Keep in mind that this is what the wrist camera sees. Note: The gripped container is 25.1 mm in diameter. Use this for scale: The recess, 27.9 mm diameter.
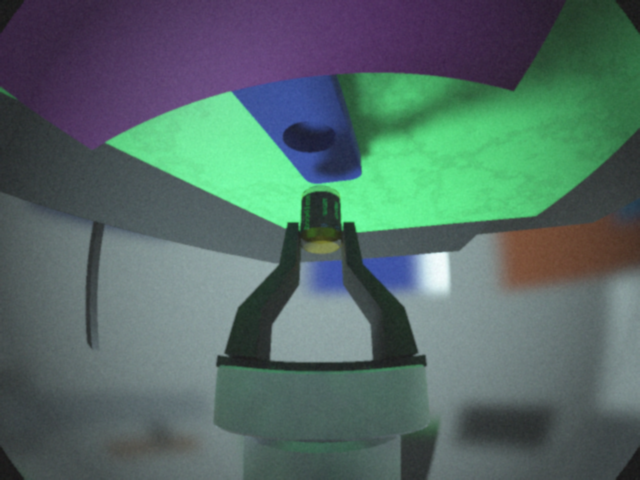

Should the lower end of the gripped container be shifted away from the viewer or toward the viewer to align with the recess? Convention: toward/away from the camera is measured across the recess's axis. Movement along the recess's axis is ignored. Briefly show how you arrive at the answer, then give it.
Leading end at (320, 194), recess at (309, 138)
Gap along the axis ≈ 14.1 mm
Pushed straight in, it lands at (320, 175)
Its miss has a component of 36.6 px away from the viewer
Scale that way ≈ 0.88 px/mm
Offset = 36.6 / 0.88 = 41.6 mm
Final answer: Toward
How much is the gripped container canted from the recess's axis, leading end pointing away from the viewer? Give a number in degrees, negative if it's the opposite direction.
10
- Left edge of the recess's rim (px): (282, 138)
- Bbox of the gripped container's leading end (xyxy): [304, 185, 336, 202]
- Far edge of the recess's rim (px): (309, 152)
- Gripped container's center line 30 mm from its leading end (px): (321, 237)
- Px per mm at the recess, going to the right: 1.9
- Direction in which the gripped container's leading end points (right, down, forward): [0.00, -0.93, 0.38]
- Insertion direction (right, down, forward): [0.00, -0.98, 0.21]
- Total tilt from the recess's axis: 10°
